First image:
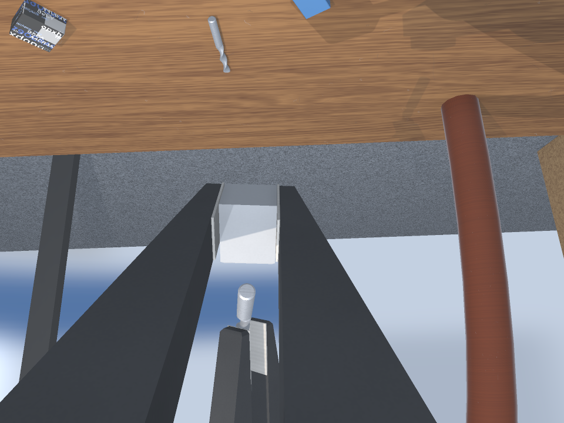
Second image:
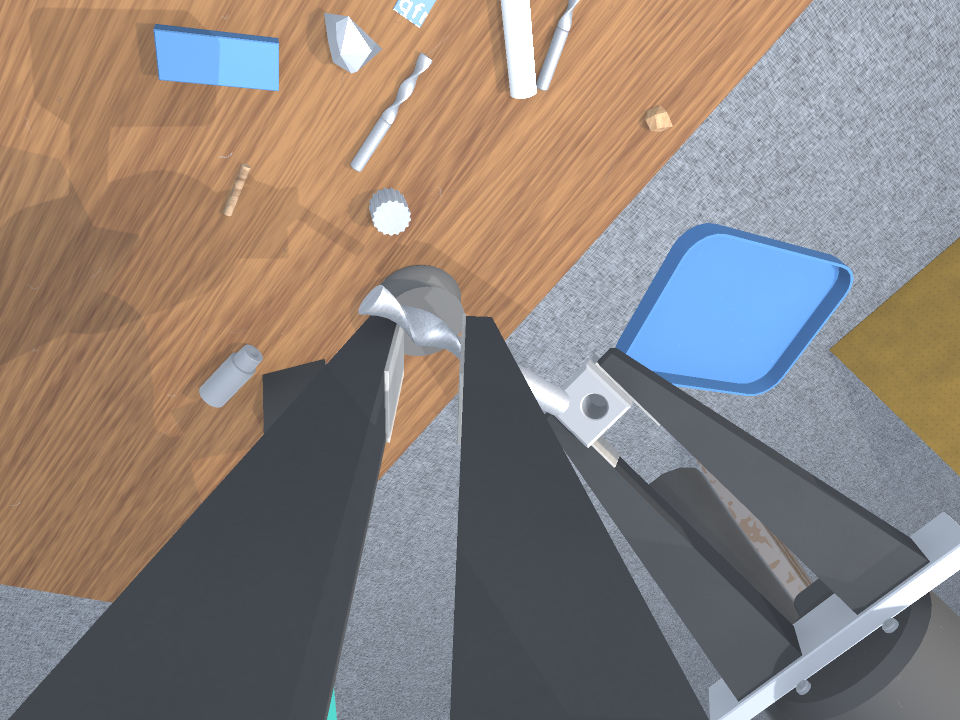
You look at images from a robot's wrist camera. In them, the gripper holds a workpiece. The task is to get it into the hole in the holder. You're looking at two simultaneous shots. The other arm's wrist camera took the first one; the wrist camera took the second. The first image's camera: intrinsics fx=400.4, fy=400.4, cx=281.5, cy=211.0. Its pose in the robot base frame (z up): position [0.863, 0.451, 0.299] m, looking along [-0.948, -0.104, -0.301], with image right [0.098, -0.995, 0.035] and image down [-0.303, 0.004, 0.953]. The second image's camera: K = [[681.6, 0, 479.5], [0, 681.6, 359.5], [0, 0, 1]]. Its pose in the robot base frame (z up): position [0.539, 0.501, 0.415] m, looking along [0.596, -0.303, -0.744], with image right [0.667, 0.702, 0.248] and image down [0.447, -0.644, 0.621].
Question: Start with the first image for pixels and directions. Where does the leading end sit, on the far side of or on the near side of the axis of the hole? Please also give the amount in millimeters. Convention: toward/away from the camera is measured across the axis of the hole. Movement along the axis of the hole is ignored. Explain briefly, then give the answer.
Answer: The first image: leading end at [246, 291], hole at [244, 253]
The second image: leading end at [559, 403], hole at [594, 406]
Let g be the gap along the axis, d the offset away from the first image's camera, and s the offset to the right in the first image
s ≈ 1.2 mm
In the first image it looks 16.9 mm out along the axis: 0.86 g - 0.52 d = 16.9
In the second image it looks -9.7 mm across the axis (right is positive): -0.93 d - 0.36 s = -9.7
Solving: g = 25.7 mm, d = 10.0 mm
=> Far side, 10.0 mm
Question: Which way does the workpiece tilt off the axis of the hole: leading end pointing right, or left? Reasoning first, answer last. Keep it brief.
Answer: Leading end at [246, 291]
50 mm back along its center line: [243, 321]
If it were straight, that would be at [246, 373]
The difference has a component of 3.3 px left
At about 1.91 px/mm, that's 3.3 / 1.91 = 1.7 mm
Its rear end leans asin(1.7 / 50) = 2° that way, so its leading end points right
=> Right
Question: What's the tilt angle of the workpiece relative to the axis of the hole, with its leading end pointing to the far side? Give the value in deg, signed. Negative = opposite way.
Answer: -35
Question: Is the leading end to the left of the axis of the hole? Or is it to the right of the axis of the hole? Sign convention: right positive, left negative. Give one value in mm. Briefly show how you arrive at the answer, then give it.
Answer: Leading end at [246, 291], hole at [244, 253]
Gap along the axis ≈ 25.7 mm
Pushed straight in, it lands at [247, 240]
Its miss has a component of 2.9 px right
Scale that way ≈ 2.46 px/mm
Offset = 2.9 / 2.46 = 1.2 mm
=> 1.2
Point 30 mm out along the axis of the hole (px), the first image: [244, 313]
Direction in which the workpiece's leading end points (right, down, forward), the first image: [0.11, -0.50, -0.86]
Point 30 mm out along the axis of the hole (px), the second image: [582, 429]
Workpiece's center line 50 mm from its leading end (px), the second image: [457, 347]
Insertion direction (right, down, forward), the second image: [0.27, -0.15, 0.95]
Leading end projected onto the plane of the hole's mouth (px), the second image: [571, 386]
